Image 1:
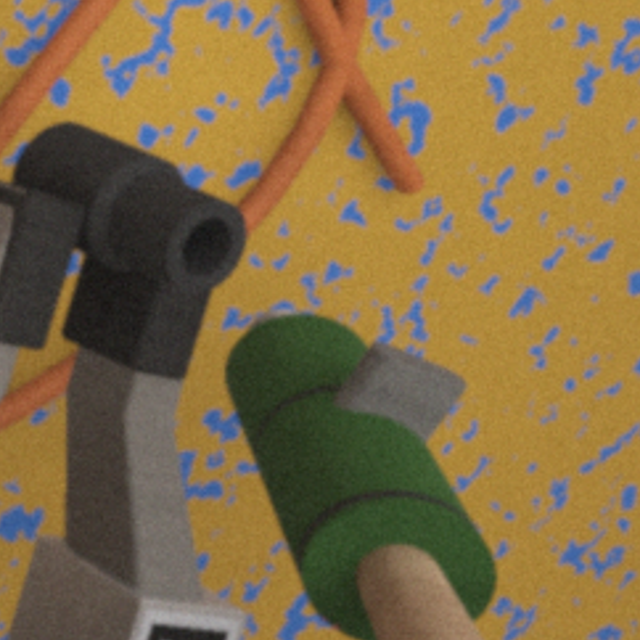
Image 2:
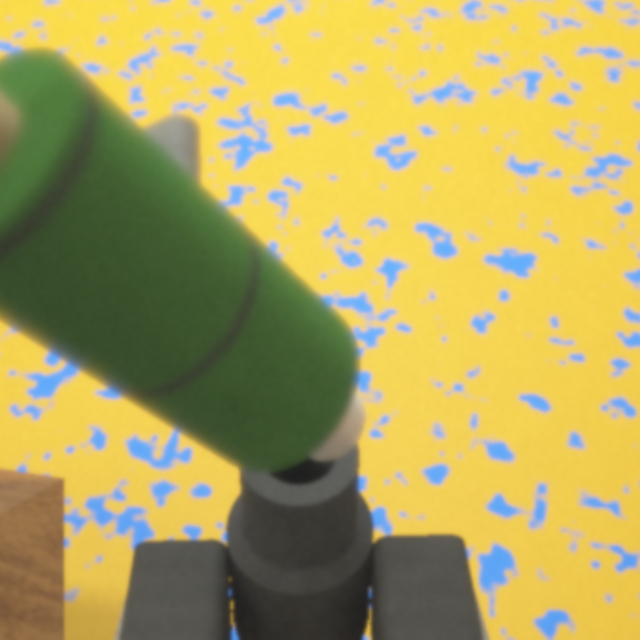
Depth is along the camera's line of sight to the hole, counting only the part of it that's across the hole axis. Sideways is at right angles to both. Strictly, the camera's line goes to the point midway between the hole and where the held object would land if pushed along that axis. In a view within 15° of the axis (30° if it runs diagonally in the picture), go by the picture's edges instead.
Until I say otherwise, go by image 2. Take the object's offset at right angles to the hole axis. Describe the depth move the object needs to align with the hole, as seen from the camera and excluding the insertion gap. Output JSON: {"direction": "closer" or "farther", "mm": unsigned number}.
{"direction": "farther", "mm": 4.8}

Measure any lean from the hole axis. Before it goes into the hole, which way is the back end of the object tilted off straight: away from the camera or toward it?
The back end is tilted 16° toward the camera.

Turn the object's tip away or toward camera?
toward

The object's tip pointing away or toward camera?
away

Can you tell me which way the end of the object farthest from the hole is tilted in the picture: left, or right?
Left

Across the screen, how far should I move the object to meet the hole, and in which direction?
2.6 mm to the left

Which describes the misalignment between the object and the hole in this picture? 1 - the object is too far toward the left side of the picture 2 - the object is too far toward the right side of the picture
2
